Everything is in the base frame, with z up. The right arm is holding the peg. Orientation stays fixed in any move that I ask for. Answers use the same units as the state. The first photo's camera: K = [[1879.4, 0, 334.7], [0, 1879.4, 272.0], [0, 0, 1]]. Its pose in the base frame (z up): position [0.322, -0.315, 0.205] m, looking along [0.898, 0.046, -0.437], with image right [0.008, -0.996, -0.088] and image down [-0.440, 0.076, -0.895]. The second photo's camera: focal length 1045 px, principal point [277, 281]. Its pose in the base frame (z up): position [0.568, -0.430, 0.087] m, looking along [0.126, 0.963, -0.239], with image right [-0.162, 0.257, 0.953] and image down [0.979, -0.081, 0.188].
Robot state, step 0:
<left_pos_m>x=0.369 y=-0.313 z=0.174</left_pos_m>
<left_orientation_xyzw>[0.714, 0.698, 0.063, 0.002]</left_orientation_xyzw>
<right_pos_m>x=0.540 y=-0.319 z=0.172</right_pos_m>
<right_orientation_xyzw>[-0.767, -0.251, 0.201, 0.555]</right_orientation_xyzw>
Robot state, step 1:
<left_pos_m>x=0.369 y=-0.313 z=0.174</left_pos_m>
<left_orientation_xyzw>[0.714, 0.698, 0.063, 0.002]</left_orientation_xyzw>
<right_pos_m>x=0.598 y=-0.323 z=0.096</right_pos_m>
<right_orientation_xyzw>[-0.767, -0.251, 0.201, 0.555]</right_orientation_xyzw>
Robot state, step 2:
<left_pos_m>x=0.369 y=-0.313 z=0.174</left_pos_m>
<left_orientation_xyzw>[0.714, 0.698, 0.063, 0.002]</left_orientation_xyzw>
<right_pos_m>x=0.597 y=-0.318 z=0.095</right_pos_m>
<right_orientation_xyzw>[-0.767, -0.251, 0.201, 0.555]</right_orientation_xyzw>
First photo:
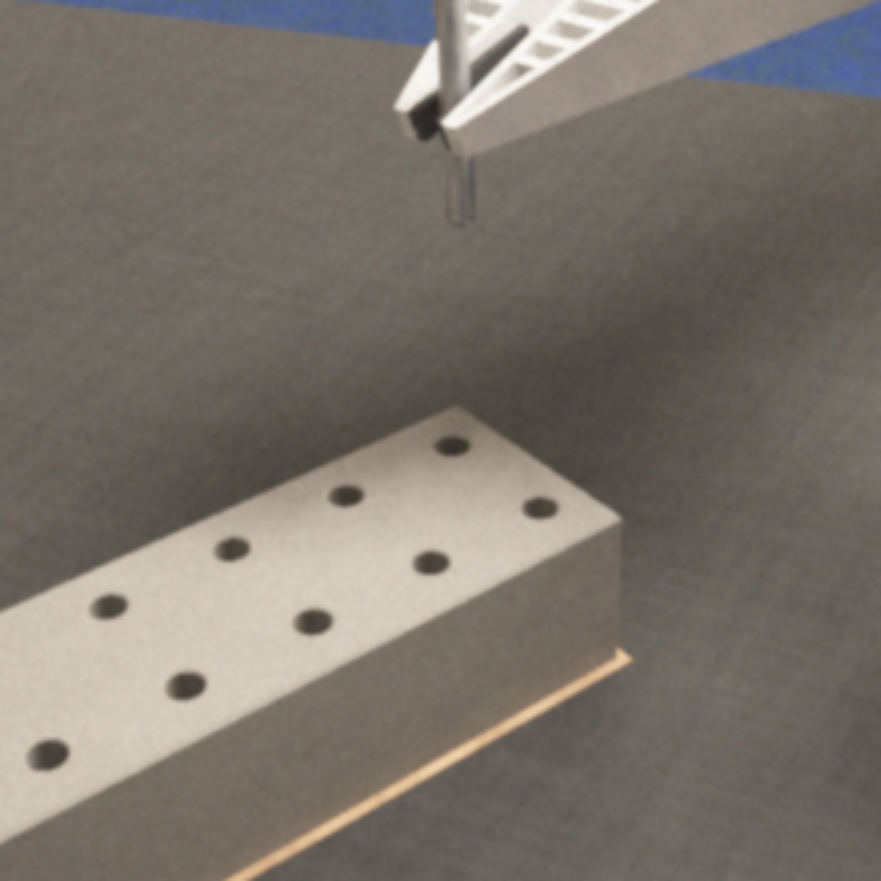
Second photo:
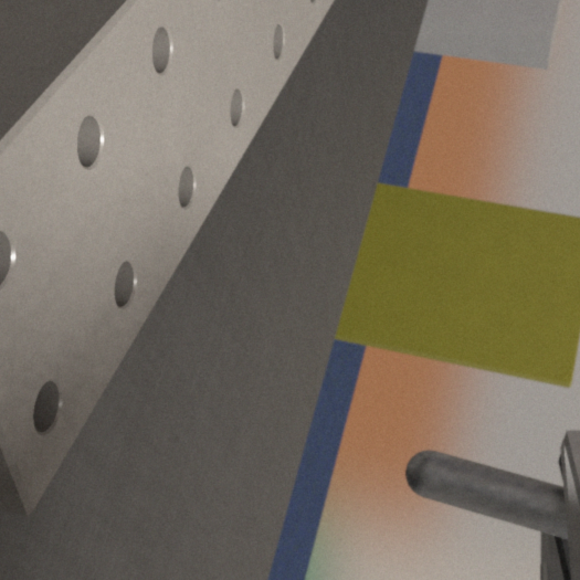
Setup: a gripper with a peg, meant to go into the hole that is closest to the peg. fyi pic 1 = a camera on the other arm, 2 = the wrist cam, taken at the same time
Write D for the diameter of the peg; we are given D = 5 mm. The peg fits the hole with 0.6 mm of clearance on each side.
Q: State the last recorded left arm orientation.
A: [0.714, 0.698, 0.063, 0.002]
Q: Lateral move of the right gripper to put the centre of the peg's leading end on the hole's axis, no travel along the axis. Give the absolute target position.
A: x=0.598 y=-0.316 z=0.095
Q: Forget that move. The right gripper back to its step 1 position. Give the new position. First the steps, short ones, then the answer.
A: Now at x=0.597 y=-0.318 z=0.095
Move by x=0.001 y=-0.005 z=0.001
x: 0.597 + 0.001 = 0.598
y: -0.318 - 0.005 = -0.323
z: 0.095 + 0.001 = 0.096
=> x=0.598 y=-0.323 z=0.096
